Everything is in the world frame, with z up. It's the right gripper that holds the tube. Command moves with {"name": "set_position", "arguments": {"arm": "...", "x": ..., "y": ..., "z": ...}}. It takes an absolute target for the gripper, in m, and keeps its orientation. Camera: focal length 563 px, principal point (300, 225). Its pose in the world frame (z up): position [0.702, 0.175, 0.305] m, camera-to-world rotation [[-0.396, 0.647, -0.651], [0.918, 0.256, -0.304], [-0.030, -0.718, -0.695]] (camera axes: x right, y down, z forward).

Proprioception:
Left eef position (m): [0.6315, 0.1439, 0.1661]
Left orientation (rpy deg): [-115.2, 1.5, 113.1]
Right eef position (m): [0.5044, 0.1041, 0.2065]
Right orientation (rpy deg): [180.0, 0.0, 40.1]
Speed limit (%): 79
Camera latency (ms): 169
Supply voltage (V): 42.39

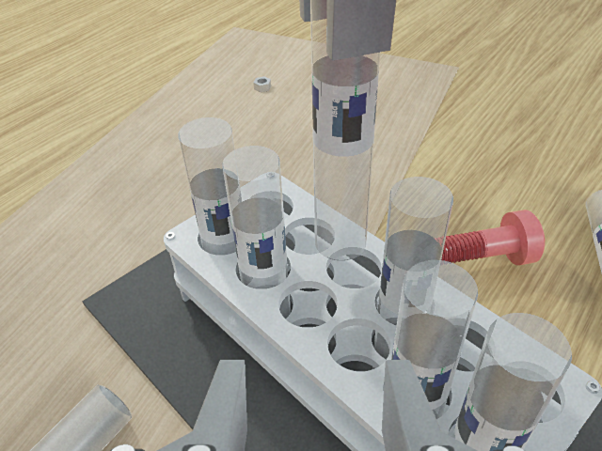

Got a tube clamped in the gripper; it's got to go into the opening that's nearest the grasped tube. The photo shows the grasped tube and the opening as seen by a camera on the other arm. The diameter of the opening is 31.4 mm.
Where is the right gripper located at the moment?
[0.5044, 0.1041, 0.2065]
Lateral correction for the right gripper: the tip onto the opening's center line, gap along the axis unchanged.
{"name": "set_position", "arguments": {"arm": "right", "x": 0.4992, "y": 0.1106, "z": 0.2065}}
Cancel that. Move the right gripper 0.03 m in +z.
{"name": "set_position", "arguments": {"arm": "right", "x": 0.5044, "y": 0.1041, "z": 0.2365}}
